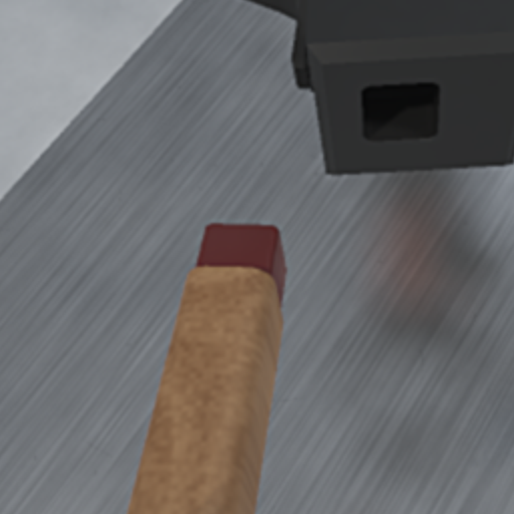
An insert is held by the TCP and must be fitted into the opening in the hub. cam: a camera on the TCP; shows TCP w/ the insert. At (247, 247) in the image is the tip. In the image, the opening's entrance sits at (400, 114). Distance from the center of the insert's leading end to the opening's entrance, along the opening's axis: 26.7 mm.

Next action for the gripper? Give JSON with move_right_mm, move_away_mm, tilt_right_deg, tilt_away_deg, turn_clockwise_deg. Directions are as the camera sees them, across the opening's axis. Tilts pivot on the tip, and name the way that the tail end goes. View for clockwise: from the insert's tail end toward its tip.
{"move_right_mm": 26.9, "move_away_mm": -3.8, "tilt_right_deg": 5, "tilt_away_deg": 6, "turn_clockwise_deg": -1}
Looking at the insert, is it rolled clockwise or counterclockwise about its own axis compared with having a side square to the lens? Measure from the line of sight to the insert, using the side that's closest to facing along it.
counterclockwise
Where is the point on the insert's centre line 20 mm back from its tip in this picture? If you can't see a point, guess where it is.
(228, 347)
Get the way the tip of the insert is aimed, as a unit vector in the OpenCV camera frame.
[0.06, -0.83, 0.55]
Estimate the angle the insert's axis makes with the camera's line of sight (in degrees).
51
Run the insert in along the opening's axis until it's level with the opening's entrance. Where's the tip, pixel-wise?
(254, 127)
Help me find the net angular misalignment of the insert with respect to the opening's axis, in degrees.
8
